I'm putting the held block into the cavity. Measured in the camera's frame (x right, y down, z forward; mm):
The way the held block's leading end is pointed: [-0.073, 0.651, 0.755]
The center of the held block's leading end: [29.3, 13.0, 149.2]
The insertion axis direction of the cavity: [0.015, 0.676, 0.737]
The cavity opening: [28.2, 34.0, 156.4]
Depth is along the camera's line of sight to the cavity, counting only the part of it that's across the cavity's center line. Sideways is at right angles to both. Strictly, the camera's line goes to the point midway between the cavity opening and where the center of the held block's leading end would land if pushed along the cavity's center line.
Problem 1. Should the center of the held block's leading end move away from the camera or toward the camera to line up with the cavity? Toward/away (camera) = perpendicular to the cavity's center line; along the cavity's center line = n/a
toward
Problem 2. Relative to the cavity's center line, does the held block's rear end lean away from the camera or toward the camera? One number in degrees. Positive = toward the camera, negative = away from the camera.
0
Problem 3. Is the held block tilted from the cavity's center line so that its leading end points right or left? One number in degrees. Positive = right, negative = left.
-5
